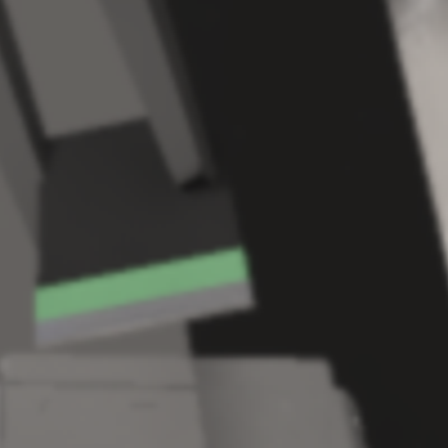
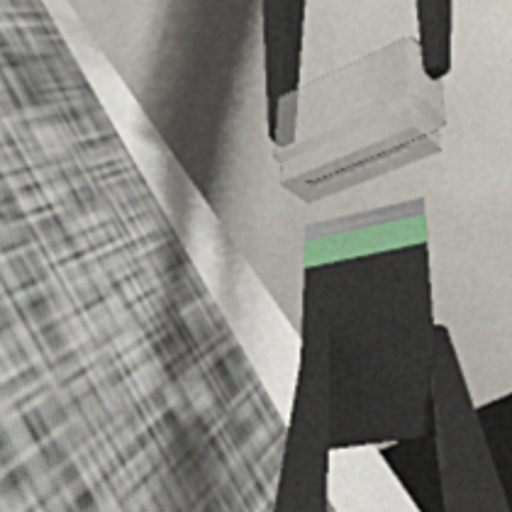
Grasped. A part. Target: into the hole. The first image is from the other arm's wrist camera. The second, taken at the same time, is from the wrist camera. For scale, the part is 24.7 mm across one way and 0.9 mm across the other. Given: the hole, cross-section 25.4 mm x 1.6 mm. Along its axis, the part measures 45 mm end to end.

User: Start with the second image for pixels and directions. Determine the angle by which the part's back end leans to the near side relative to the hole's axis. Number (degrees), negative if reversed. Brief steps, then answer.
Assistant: If it were straight, the part would be seen about 59° from end-on
It's seen about 55° from end-on
Its back end leans 59 - 55 = 4° to the near side, so its tip points to the far side
So: 4
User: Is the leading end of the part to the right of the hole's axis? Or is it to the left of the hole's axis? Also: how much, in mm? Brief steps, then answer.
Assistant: Tip at (363, 212), hole at (358, 167)
Gap along the axis ≈ 11.9 mm
Pushed straight in, it lands at (362, 162)
Its miss has a component of 5.0 px right
Scale that way ≈ 4.9 px/mm
Offset = 5.0 / 4.9 = 1.0 mm
So: 1.0 mm right
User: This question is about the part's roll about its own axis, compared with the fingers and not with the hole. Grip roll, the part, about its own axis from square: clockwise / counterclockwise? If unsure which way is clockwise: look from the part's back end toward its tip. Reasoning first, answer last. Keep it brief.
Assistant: Across its tip, its midline runs from (307, 225) to (423, 198)
Square in the fingers, that would run from (301, 211) to (426, 213)
So it's rolled about 23° counterclockwise
So: counterclockwise
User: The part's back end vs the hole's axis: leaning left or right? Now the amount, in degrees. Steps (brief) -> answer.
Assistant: Tip at (363, 212)
30 mm back along its center line: (365, 355)
If it were straight, that would be at (366, 361)
The difference has a component of 0.6 px left
At about 5.81 px/mm, that's 0.6 / 5.81 = 0.1 mm
Its back end leans asin(0.1 / 30) = 0° that way
So: 0°
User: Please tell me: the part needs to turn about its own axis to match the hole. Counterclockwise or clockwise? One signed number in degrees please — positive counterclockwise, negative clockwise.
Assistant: 14
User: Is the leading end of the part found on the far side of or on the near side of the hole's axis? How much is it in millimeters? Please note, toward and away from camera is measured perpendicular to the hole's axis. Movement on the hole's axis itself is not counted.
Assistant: 1.9 mm to the near side
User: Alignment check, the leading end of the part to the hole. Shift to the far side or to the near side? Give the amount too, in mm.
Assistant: 1.9 mm to the far side
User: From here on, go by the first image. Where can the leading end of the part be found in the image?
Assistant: (144, 324)
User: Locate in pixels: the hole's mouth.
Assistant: (164, 396)
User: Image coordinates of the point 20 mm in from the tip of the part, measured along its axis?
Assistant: (134, 224)
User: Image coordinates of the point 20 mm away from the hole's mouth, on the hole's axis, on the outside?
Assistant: (158, 292)
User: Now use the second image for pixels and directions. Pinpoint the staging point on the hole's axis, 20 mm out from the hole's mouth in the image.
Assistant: (359, 254)
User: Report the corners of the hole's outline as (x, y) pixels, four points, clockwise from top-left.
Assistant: (307, 185), (408, 144), (412, 148), (311, 189)
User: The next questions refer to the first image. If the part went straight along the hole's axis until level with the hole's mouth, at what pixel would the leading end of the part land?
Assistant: (146, 388)
